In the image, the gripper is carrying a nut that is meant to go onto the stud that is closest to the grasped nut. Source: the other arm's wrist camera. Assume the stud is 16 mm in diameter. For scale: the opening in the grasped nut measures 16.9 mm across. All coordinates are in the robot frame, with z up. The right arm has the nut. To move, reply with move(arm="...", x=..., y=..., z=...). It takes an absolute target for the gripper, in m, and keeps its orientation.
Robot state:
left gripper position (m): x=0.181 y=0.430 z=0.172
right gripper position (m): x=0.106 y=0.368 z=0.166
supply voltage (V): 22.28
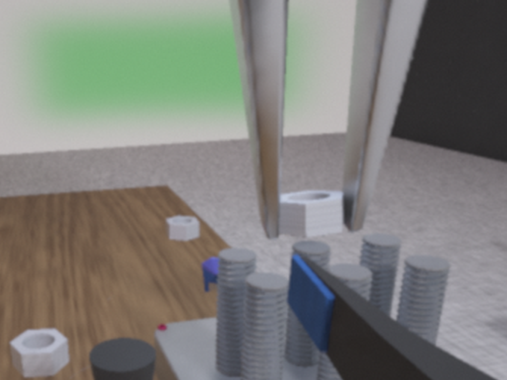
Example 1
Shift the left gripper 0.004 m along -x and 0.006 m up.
move(arm="left", x=0.177, y=0.430, z=0.178)
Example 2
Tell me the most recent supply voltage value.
22.28 V
